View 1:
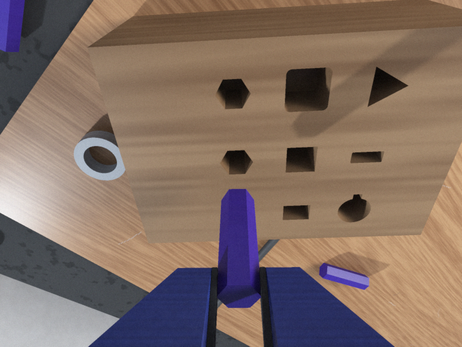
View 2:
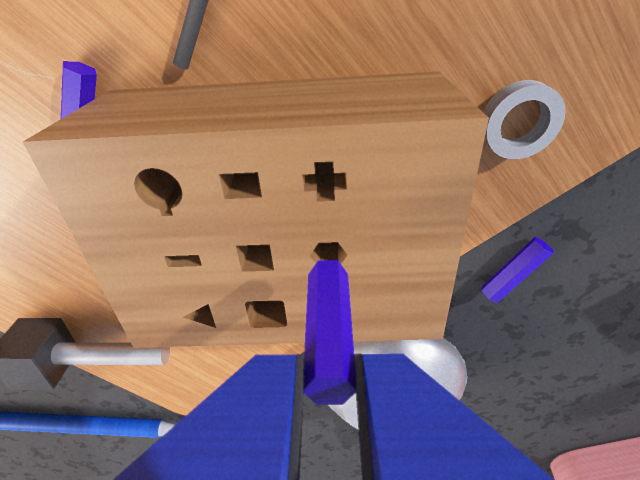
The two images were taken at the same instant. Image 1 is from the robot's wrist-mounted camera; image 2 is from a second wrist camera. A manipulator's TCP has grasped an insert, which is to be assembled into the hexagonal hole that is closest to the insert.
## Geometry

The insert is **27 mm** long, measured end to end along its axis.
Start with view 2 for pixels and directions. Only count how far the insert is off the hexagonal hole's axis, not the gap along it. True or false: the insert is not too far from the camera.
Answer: True
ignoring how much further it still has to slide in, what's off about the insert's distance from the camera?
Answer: it's too close
